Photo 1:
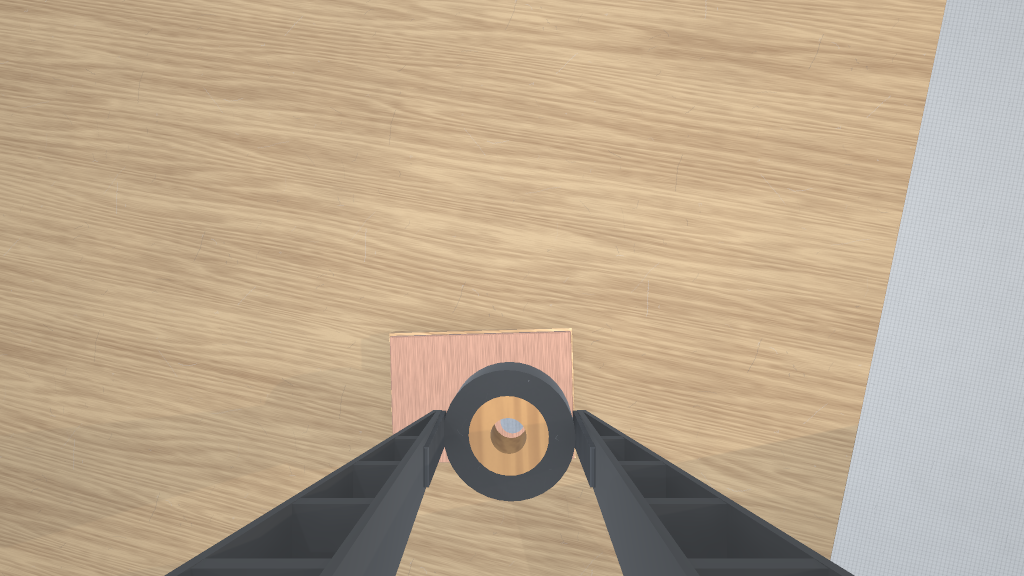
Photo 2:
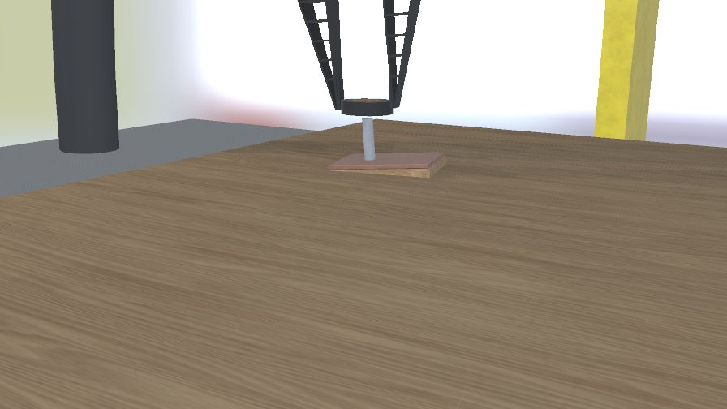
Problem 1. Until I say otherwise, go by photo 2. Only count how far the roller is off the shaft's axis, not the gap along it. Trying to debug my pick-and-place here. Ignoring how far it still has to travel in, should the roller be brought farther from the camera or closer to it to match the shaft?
Farther

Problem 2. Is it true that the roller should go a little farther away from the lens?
Yes

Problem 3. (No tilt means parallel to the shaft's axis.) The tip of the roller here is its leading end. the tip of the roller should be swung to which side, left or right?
right
